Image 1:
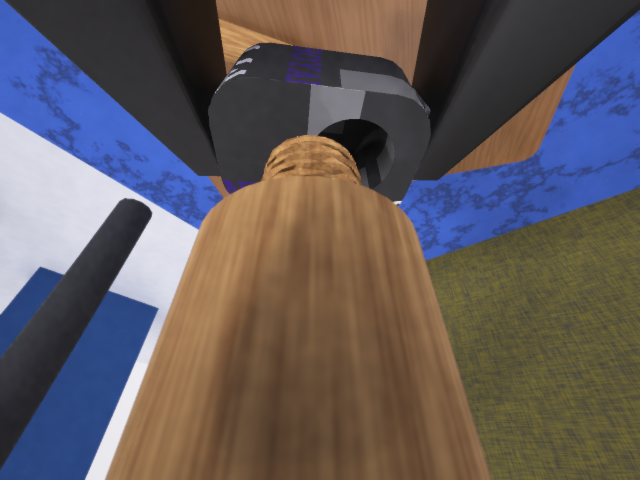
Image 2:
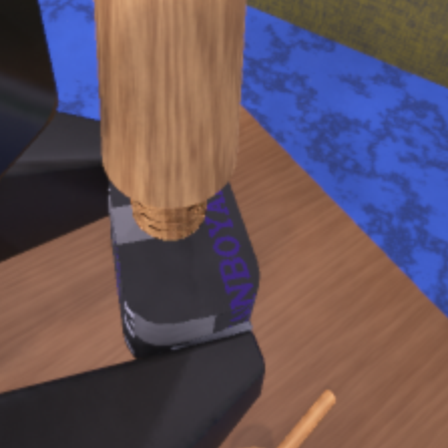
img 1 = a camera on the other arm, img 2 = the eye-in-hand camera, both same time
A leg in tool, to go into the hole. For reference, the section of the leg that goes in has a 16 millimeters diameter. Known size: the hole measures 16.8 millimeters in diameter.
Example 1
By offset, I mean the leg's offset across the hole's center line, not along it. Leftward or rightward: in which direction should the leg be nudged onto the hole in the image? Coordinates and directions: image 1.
Rightward

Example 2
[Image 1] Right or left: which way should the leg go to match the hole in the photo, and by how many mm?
Right, 7.1 mm

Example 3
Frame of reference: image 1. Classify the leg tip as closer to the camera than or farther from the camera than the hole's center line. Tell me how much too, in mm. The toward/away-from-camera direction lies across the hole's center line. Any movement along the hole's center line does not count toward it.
Closer, 2.8 mm

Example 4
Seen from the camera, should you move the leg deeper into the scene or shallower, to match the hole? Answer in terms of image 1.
Deeper

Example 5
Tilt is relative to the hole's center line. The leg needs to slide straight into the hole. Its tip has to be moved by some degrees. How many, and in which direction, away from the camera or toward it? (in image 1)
2 degrees, toward the camera.

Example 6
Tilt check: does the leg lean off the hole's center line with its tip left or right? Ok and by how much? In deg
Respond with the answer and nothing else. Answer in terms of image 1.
Left, 1 degree

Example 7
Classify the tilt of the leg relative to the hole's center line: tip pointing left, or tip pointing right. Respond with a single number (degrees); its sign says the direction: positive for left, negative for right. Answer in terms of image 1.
+1

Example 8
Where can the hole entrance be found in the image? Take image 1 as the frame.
[350, 161]

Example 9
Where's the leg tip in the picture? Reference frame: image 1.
[311, 178]

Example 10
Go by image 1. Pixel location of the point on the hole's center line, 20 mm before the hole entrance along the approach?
[359, 239]

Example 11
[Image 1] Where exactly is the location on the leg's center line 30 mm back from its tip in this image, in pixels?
[306, 370]

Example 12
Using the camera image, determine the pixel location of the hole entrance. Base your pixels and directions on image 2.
[167, 198]

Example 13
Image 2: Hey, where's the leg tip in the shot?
[169, 206]

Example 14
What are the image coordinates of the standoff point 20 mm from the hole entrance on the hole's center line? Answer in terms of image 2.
[171, 140]

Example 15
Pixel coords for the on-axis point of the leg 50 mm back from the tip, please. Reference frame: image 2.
[169, 12]

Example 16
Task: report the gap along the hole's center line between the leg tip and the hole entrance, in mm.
8.5 mm

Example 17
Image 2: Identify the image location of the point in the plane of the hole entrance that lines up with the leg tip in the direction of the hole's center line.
[167, 230]

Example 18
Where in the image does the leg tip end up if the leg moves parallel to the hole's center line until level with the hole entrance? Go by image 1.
[313, 150]
